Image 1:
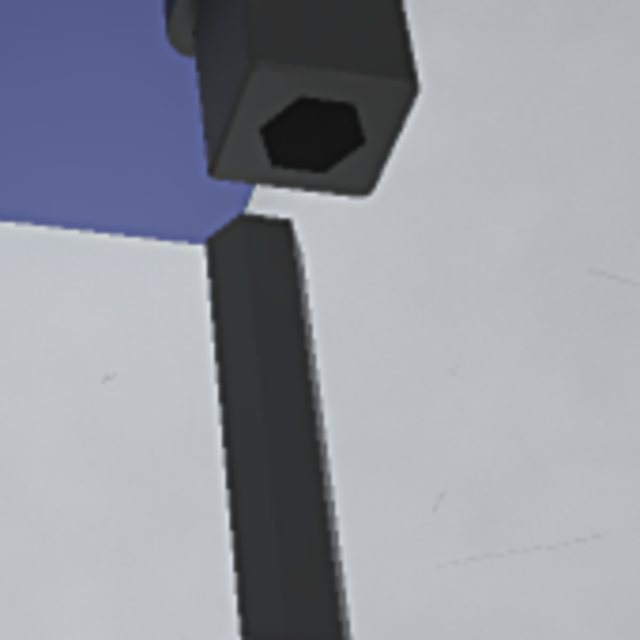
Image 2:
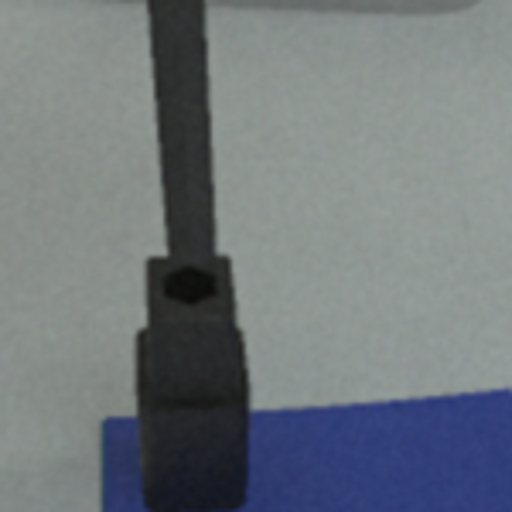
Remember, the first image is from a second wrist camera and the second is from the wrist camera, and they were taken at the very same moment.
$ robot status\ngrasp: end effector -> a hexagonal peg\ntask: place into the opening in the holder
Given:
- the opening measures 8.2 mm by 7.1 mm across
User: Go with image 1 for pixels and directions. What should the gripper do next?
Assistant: Swing the hexagonal peg's rear end 3° away from the camera, pivoting on its tip. Move the hexagonal peg 5 mm right and 2 mm away from the camera. Then push it straight in.
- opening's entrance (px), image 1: [312, 135]
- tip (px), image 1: [253, 247]
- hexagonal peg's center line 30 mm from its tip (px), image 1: [292, 599]
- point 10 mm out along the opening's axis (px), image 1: [327, 237]
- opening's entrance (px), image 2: [189, 285]
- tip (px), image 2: [191, 246]
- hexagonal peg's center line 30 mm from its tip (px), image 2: [178, 39]
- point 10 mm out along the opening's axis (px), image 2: [188, 227]
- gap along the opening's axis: 12 mm
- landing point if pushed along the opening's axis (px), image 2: [192, 313]
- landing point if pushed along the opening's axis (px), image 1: [239, 127]
